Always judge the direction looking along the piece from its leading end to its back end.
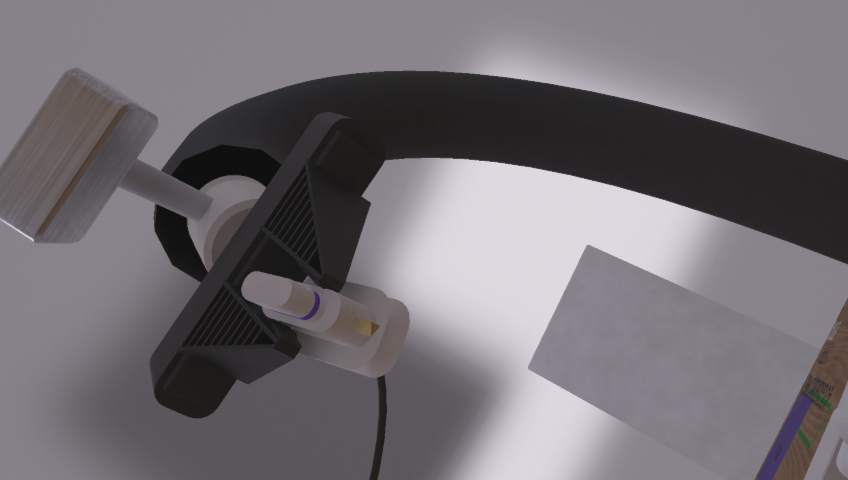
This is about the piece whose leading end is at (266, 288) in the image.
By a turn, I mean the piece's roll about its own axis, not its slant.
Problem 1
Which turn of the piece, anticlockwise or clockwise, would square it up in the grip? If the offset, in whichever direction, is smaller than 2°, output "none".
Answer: clockwise
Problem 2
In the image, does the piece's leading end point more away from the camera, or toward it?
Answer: toward
